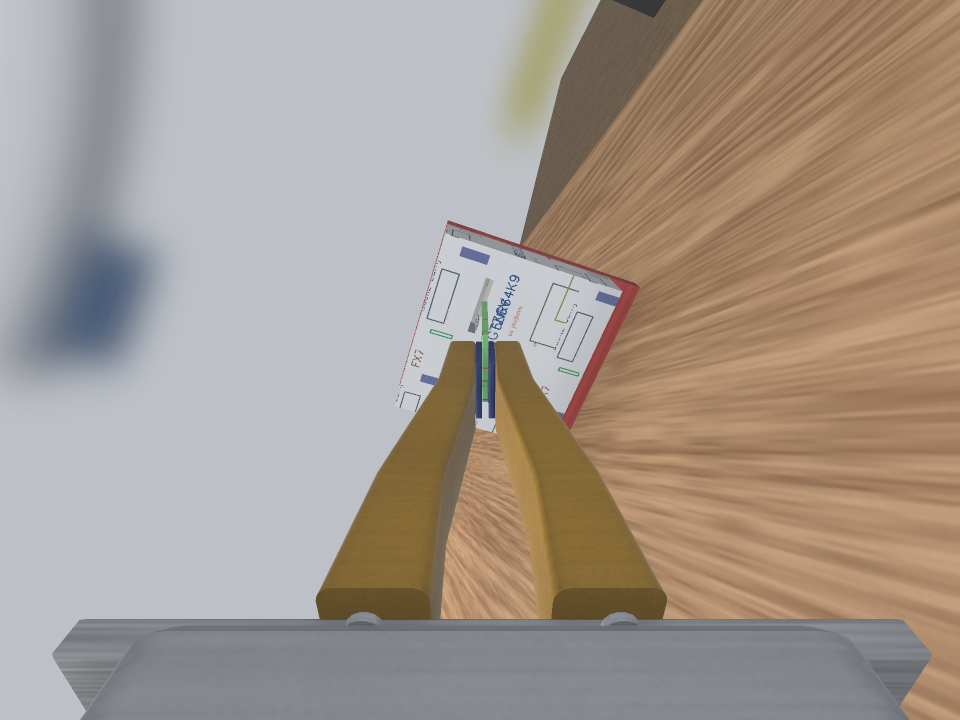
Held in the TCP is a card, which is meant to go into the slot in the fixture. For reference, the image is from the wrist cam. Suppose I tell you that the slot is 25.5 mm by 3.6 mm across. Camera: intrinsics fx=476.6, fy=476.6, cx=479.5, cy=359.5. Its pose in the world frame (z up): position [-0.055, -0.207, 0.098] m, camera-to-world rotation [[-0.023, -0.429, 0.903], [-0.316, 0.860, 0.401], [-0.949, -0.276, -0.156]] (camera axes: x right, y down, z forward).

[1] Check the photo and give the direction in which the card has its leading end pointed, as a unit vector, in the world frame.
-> [1.00, -0.02, -0.02]

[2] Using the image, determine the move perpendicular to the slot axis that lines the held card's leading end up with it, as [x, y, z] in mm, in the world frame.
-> [0.0, 0.0, 0.9]

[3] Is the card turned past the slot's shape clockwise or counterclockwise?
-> counterclockwise

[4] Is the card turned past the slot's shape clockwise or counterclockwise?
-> counterclockwise

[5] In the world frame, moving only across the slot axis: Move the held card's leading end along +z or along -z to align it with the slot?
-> +z

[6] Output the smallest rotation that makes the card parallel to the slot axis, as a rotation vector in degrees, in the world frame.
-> [0, -1, 1]

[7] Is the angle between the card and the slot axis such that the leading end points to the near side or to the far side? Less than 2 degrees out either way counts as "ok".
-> ok
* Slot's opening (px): (480, 306)
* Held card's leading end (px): (484, 331)
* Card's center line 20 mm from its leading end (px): (484, 354)
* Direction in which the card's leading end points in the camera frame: [0.00, -0.44, 0.90]
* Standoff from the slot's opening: 28.2 mm
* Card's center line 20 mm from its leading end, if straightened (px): (486, 353)
